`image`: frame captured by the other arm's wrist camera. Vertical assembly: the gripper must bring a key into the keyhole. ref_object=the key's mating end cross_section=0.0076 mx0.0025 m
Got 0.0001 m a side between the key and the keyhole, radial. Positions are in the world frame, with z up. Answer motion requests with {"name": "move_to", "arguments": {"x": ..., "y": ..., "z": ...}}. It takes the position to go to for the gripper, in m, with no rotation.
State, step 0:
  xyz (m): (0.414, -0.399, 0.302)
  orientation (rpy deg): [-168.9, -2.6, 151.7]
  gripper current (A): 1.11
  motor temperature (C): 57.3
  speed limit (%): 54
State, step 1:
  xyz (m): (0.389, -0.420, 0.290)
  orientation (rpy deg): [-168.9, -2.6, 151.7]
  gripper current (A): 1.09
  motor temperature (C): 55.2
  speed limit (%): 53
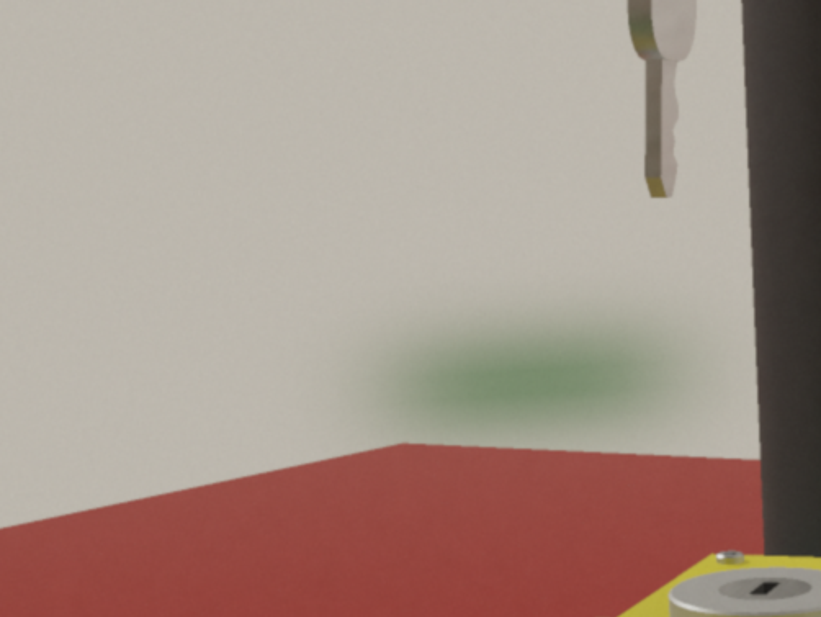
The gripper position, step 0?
(0.414, -0.399, 0.302)
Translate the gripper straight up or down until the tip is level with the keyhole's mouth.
{"name": "move_to", "arguments": {"x": 0.389, "y": -0.420, "z": 0.233}}
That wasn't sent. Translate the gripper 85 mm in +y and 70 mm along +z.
{"name": "move_to", "arguments": {"x": 0.389, "y": -0.335, "z": 0.360}}
